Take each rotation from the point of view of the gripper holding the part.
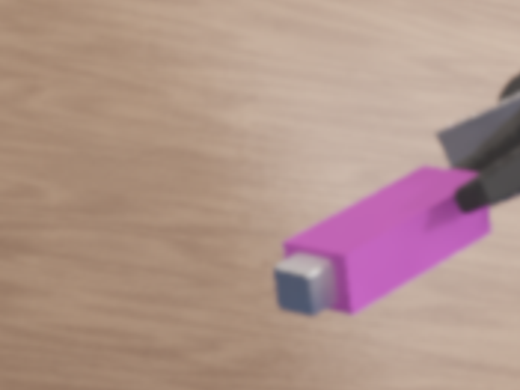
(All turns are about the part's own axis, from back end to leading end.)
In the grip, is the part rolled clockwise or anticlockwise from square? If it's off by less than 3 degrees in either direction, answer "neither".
anticlockwise

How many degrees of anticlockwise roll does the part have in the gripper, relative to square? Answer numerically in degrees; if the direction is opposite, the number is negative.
26
